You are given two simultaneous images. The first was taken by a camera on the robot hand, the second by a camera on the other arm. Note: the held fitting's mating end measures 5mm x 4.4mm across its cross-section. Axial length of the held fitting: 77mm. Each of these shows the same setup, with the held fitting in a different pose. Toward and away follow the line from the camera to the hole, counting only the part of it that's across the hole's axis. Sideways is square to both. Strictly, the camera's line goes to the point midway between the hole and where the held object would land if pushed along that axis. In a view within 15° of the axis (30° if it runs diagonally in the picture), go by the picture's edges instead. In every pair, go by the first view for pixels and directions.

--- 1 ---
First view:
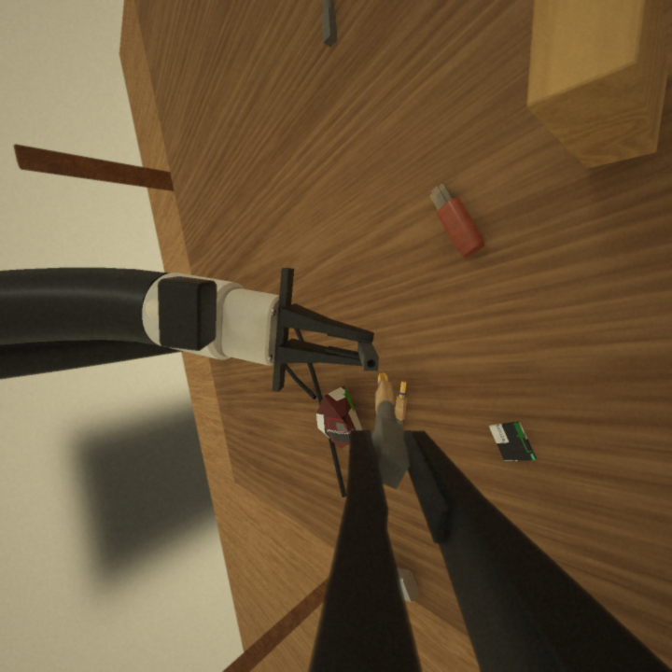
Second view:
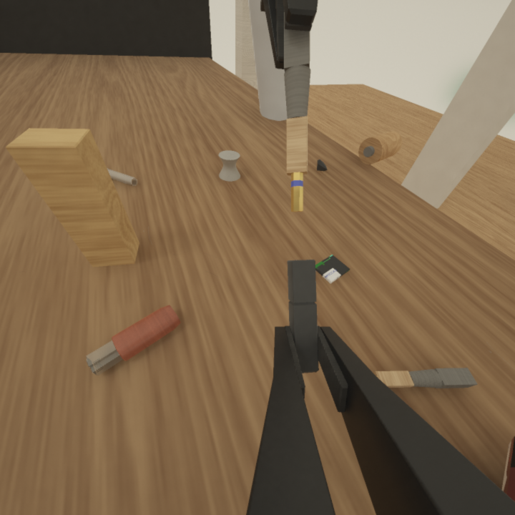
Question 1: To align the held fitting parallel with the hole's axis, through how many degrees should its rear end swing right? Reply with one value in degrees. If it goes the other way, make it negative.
7
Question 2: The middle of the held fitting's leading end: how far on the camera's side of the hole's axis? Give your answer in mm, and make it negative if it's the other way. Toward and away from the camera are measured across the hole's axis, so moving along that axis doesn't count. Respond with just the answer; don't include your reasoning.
-1
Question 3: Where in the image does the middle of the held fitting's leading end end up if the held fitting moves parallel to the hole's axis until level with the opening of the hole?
[376, 363]
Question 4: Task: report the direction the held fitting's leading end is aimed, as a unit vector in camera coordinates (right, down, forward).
[0.12, -0.23, 0.96]

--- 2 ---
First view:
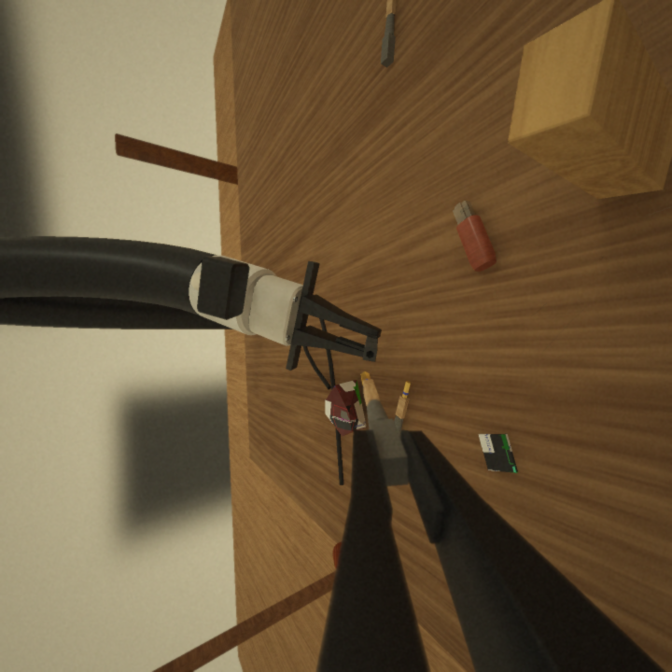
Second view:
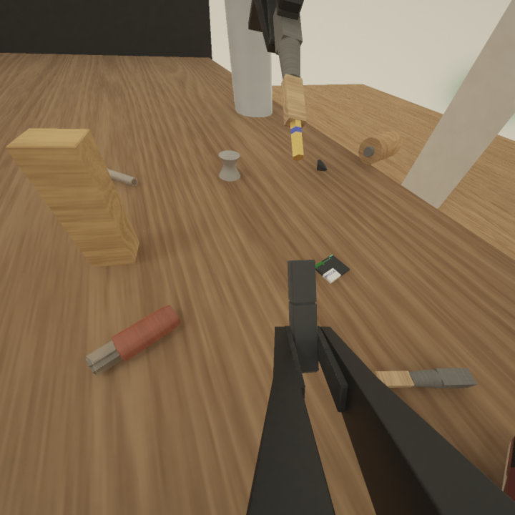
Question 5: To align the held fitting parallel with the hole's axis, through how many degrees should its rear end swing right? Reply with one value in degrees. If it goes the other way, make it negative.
-9
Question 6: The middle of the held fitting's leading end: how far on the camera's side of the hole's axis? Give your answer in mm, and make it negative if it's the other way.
0
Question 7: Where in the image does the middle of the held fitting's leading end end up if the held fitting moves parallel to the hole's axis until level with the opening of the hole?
[368, 354]
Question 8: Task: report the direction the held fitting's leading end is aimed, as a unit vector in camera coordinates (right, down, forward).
[-0.01, -0.24, 0.97]

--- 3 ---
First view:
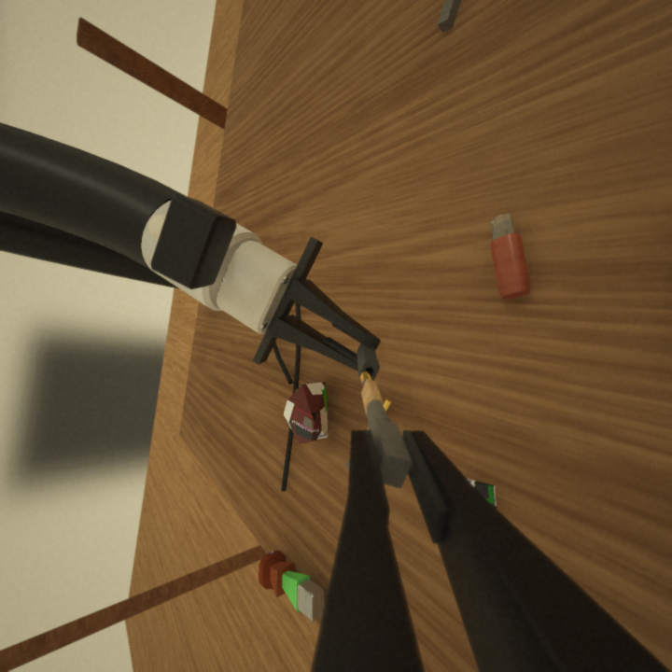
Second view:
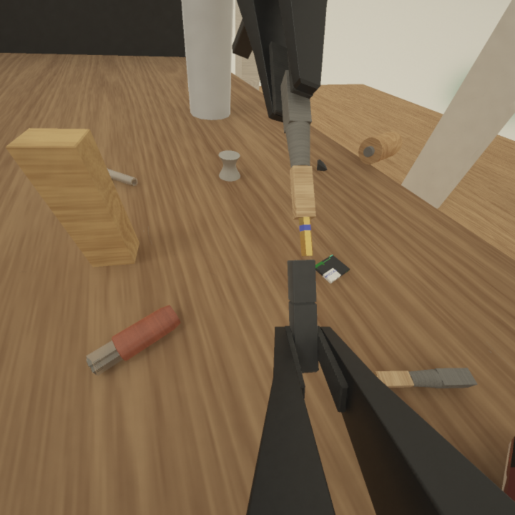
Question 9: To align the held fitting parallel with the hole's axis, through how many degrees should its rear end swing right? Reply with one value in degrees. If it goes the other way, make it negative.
-3
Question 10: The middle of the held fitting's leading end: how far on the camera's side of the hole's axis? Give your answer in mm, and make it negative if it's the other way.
-1
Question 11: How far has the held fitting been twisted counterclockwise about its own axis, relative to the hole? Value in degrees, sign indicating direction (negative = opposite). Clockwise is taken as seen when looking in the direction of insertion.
3
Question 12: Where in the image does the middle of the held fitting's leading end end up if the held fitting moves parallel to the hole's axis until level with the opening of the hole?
[364, 374]
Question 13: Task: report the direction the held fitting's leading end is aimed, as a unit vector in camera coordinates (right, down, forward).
[-0.01, -0.24, 0.97]

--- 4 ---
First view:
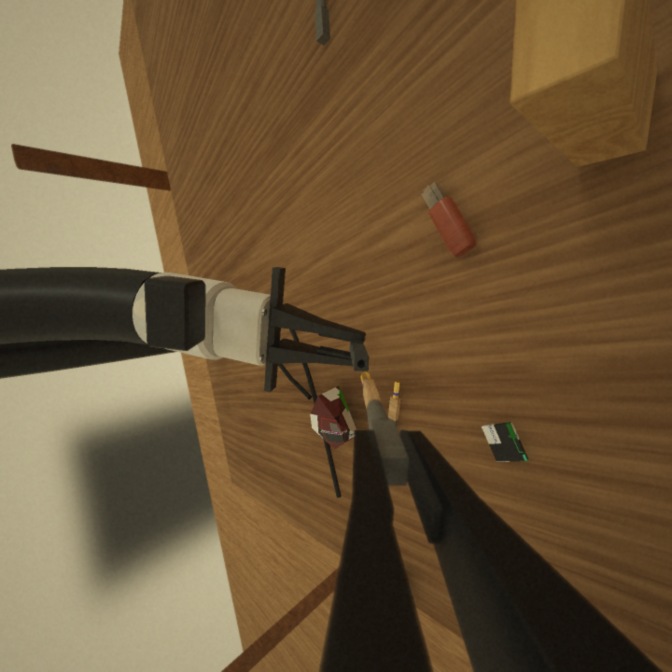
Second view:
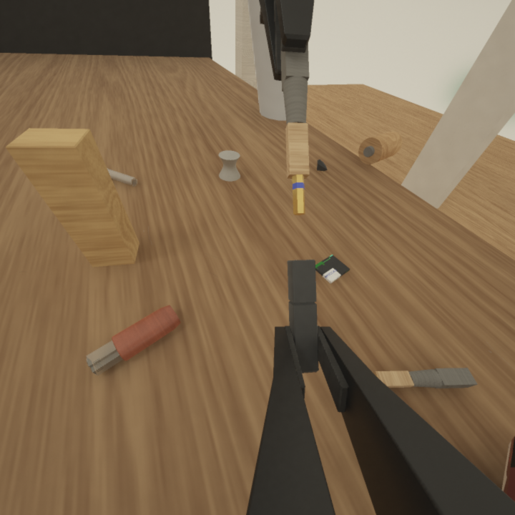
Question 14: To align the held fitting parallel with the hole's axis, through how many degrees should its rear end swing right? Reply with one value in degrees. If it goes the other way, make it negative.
0
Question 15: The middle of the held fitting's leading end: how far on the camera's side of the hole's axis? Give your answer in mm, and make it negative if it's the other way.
0
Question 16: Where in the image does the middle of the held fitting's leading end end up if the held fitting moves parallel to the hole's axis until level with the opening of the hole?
[361, 363]
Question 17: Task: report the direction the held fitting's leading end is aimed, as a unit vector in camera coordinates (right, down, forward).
[-0.01, -0.24, 0.97]

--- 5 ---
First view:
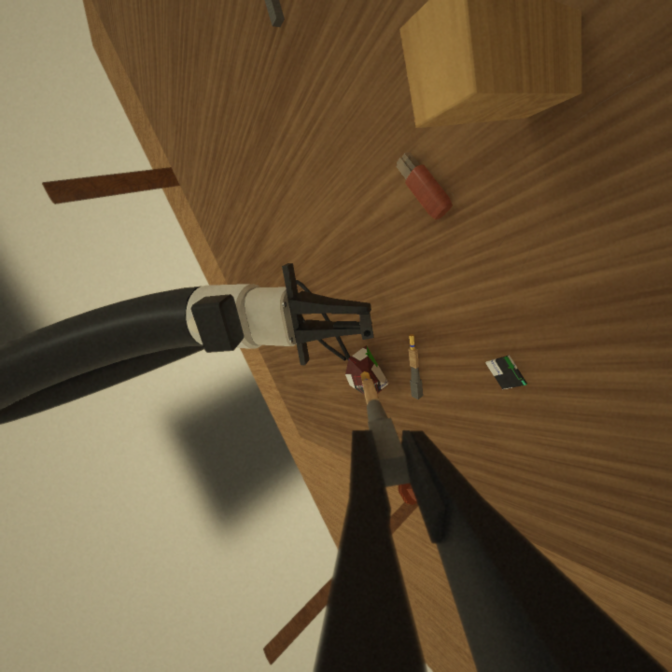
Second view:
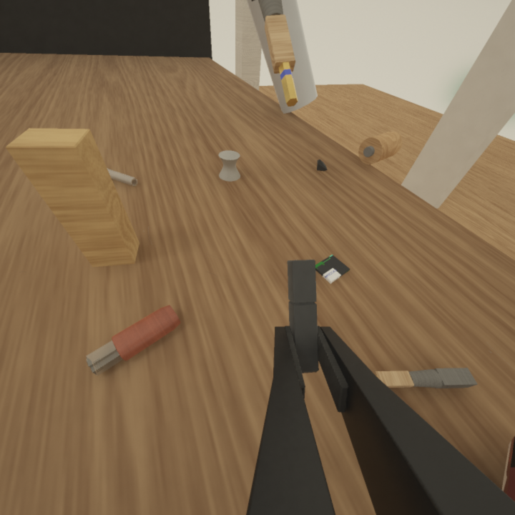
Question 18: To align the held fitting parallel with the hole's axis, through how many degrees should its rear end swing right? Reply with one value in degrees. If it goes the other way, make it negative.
-5
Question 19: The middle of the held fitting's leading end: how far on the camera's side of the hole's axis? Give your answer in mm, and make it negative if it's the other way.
2
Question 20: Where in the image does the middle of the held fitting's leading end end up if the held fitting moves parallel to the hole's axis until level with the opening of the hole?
[361, 331]
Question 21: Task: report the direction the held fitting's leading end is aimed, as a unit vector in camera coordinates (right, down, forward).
[-0.01, -0.24, 0.97]

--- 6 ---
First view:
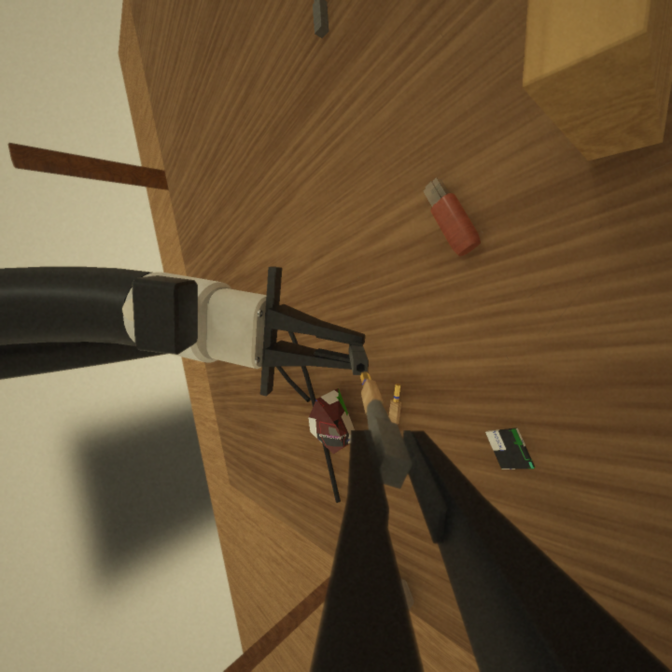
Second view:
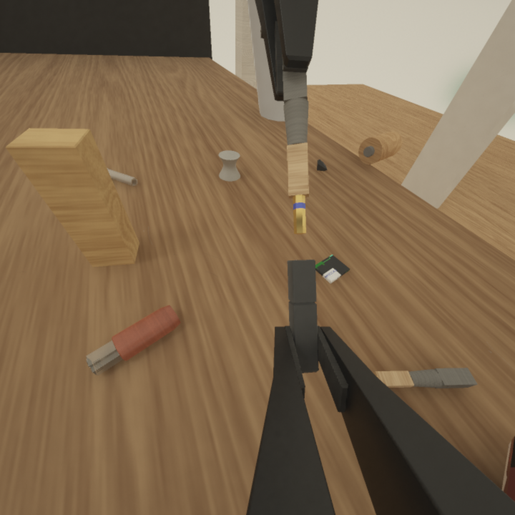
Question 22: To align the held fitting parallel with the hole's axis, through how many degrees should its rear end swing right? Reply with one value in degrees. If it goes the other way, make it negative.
0
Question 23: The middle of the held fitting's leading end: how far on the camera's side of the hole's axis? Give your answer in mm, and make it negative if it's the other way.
-1
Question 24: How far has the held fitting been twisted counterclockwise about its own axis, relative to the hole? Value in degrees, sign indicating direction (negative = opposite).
-19
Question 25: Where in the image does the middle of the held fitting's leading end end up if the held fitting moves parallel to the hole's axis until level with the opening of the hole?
[362, 368]
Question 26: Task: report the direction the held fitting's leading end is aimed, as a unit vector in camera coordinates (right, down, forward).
[-0.01, -0.24, 0.97]
